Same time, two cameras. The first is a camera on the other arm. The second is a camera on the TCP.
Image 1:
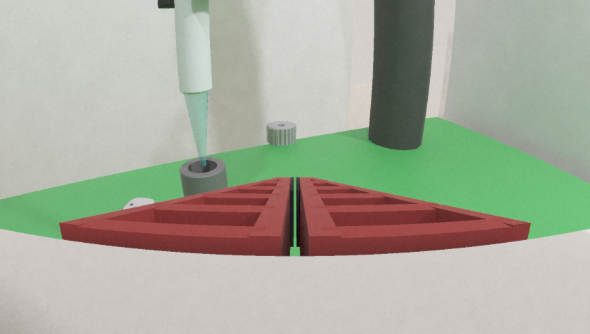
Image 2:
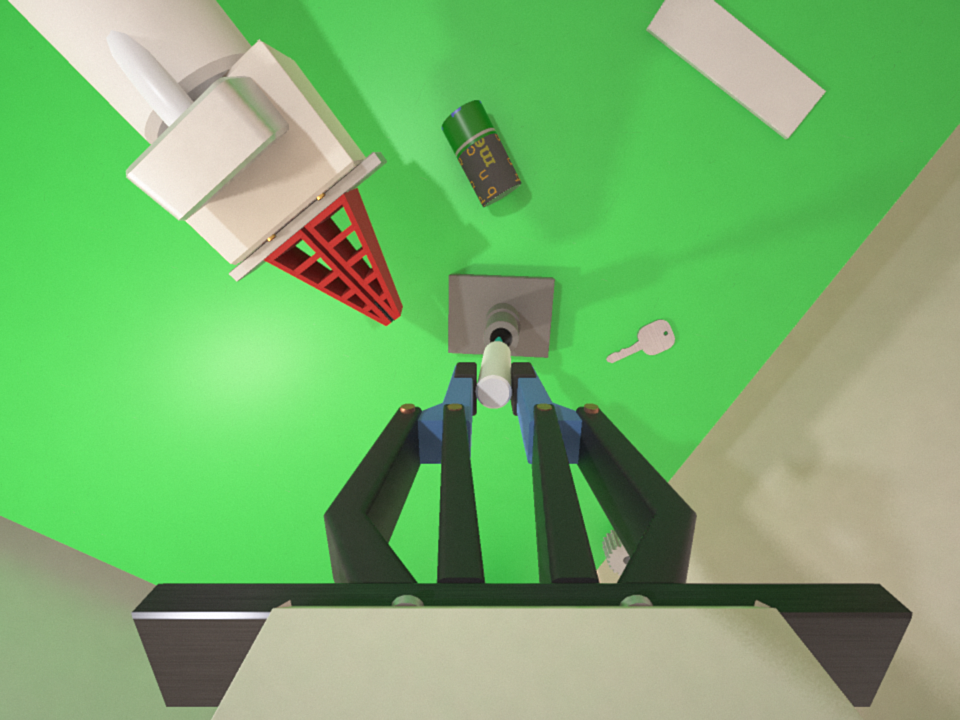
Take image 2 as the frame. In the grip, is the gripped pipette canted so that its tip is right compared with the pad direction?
Yes
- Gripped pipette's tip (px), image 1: [203, 165]
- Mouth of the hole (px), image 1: [202, 166]
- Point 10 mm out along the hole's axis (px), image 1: [200, 147]
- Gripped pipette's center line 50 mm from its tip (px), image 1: [193, 60]
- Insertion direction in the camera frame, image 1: [-0.01, 0.90, 0.43]
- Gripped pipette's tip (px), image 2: [498, 338]
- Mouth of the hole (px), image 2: [501, 338]
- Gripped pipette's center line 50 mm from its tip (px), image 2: [496, 361]
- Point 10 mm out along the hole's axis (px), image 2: [500, 342]
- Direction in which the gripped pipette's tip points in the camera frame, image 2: [0.07, -0.29, 0.96]
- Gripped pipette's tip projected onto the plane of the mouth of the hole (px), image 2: [498, 338]
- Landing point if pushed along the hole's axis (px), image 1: [203, 167]
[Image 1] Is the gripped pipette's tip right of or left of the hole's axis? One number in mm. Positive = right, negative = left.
0.6
